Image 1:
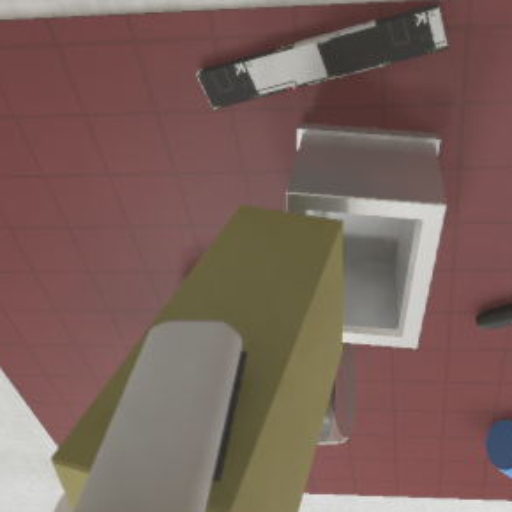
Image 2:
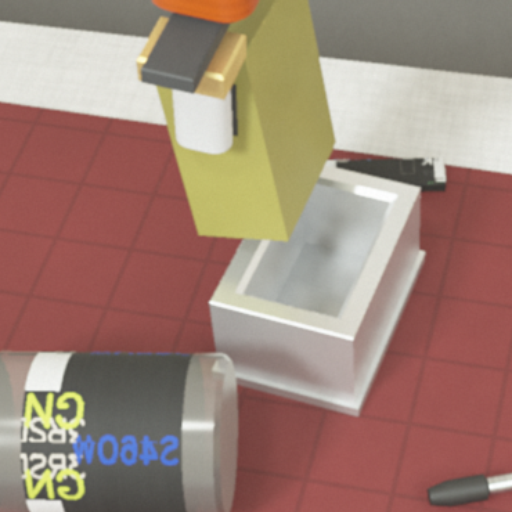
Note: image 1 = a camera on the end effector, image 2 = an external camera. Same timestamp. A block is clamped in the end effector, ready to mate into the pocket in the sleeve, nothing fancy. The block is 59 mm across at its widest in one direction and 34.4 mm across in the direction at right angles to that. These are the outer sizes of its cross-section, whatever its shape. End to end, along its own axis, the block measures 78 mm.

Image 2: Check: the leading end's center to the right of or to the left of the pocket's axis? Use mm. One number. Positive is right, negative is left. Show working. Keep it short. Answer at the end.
Leading end at (269, 188), pocket at (318, 242)
Gap along the axis ≈ 11.6 mm
Pushed straight in, it lands at (271, 210)
Its miss has a component of 44.5 px left
Scale that way ≈ 2.69 px/mm
Offset = 44.5 / 2.69 = 16.5 mm
=> -16.5

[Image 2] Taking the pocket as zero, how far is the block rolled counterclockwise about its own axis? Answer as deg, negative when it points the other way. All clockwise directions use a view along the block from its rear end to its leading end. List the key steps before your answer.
Across its leading end, its midline runs from (227, 185) to (312, 190)
Matched to the pocket, that would run from (228, 184) to (311, 192)
So it's rolled about 3° counterclockwise
=> 3

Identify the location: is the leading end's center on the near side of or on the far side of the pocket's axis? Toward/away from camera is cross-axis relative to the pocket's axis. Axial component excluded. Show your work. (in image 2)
Image 2: leading end at (269, 188), pocket at (318, 242)
Image 1: leading end at (294, 281), pocket at (358, 279)
Let g be the gap along the axis, d the offset away from image 2's camera, and s the offset to the right in image 2
s ≈ -16.6 mm
In image 2 it looks 21.0 mm out along the axis: 0.68 g + 0.73 d + 0.02 s = 21.0
In image 1 it looks 1.8 mm out along the axis: 0.76 g - 0.6 d - 0.24 s = 1.8
Solving: g = 11.6 mm, d = 18.4 mm
=> far side

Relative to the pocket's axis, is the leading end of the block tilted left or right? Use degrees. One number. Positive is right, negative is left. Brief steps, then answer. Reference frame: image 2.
Leading end at (269, 188)
50 mm back along its center line: (242, 74)
If it were straight, that would be at (260, 85)
The difference has a component of 18.3 px left
At about 2.9 px/mm, that's 18.3 / 2.9 = 6.3 mm
Its rear end leans asin(6.3 / 50) = 7° that way, so its leading end points right
=> 7

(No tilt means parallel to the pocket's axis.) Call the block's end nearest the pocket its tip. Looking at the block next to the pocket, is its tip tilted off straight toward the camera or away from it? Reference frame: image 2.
Its tip is tilted off toward the camera.
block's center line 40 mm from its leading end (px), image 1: (245, 390)
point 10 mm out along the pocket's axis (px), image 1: (357, 302)
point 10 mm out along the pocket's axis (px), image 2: (317, 224)
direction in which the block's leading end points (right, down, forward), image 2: [0.13, 0.73, 0.68]
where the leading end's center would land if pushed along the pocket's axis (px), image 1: (299, 255)

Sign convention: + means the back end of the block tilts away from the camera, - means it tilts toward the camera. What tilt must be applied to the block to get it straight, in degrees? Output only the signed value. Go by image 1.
+4

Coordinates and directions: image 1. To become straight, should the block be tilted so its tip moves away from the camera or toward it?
It should be tilted so its tip moves toward the camera.
